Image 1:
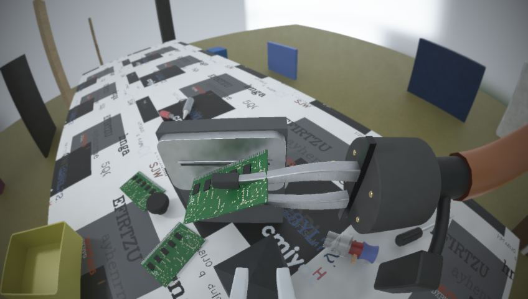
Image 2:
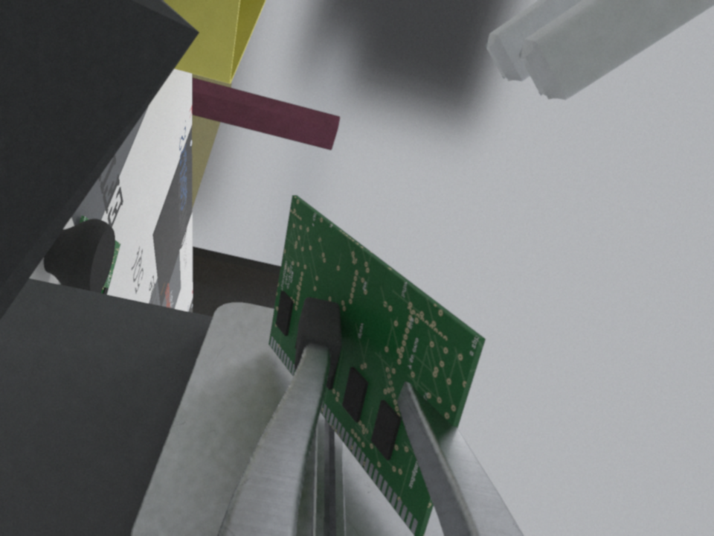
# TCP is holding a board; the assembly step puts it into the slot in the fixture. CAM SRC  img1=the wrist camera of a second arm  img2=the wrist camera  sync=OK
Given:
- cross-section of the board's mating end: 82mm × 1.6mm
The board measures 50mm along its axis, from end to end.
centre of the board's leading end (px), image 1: (227, 165)
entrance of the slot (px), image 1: (223, 164)
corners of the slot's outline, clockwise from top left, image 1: (181, 163), (268, 162), (268, 165), (182, 165)
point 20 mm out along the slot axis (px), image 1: (220, 181)
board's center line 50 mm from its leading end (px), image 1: (219, 215)
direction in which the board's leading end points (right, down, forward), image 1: [0.01, -0.71, 0.71]
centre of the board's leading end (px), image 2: (331, 423)
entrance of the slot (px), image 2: (329, 419)
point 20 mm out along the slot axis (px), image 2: (348, 357)
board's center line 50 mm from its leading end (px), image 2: (368, 251)
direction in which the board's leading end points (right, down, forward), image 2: [-0.19, 0.91, 0.37]
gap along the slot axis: 1.5 mm
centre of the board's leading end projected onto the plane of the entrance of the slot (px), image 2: (329, 427)
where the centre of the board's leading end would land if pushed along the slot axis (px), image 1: (227, 164)
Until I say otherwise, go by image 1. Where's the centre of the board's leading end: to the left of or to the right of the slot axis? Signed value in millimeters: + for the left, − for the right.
-3.6
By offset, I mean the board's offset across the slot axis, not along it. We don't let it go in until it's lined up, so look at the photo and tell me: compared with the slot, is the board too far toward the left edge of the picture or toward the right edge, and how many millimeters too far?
Toward the right edge, 3.6 mm
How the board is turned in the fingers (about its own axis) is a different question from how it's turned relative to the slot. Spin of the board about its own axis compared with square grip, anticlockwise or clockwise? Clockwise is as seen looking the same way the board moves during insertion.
anticlockwise
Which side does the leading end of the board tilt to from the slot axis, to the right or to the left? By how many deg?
left, 1 deg
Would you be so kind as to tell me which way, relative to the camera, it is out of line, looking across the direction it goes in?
Toward the camera
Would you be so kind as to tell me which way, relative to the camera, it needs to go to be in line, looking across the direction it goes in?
Away from the camera
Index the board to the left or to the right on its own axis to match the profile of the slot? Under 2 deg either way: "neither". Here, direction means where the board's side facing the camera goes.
right
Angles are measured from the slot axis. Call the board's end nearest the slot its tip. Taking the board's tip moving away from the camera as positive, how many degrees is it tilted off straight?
-4°
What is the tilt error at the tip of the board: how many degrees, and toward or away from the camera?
4° toward the camera
